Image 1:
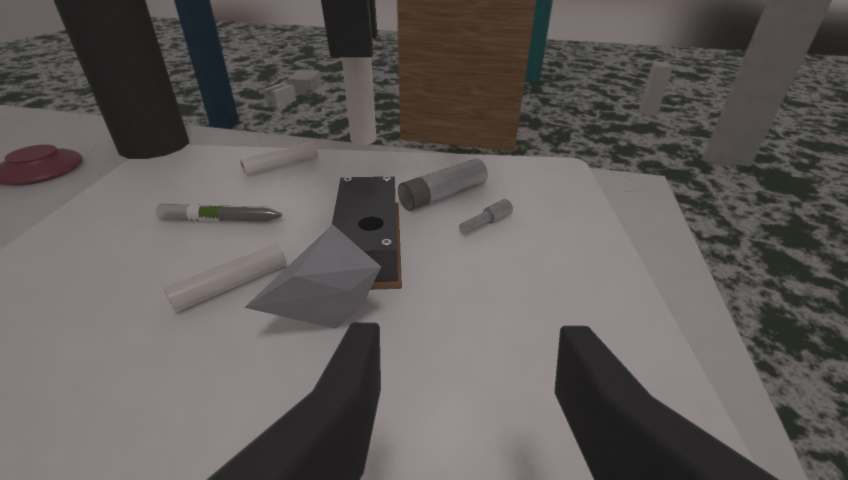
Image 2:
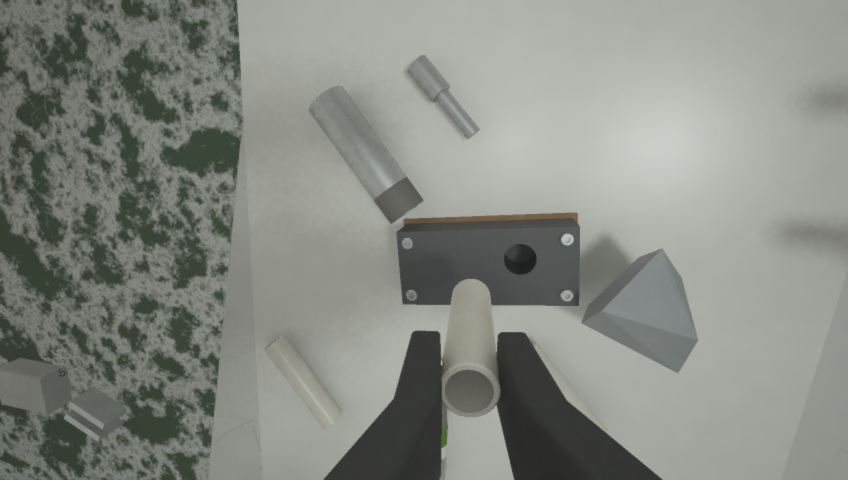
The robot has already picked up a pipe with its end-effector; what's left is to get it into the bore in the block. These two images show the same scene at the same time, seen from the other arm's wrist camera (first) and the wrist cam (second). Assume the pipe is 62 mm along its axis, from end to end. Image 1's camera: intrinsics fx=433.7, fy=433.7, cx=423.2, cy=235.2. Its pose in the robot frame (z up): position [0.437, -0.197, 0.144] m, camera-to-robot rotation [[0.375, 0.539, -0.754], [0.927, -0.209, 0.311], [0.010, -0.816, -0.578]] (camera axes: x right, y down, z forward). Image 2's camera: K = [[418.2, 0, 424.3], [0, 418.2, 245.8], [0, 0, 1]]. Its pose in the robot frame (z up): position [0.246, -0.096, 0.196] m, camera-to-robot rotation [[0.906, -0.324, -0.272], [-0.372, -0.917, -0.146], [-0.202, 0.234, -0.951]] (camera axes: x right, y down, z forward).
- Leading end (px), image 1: (363, 138)
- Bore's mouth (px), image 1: (370, 223)
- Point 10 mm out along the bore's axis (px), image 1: (369, 208)
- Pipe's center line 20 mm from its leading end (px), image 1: (360, 104)
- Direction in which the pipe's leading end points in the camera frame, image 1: [-0.01, 0.76, 0.65]
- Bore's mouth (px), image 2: (520, 259)
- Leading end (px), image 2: (471, 296)
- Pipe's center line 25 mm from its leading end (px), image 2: (470, 324)
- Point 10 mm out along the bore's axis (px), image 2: (520, 265)
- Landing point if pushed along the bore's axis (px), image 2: (480, 264)
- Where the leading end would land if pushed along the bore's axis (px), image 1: (368, 207)
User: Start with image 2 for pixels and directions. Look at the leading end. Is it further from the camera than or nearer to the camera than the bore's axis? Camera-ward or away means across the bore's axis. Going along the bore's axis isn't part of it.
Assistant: Further
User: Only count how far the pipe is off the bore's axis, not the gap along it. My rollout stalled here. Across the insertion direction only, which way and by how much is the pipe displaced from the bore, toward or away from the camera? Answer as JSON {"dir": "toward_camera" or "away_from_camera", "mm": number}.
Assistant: {"dir": "away_from_camera", "mm": 4}
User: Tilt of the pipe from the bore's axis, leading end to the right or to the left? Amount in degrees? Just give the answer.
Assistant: 5° left
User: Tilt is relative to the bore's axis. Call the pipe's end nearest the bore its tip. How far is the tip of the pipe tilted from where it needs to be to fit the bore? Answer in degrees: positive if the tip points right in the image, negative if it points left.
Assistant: -5°
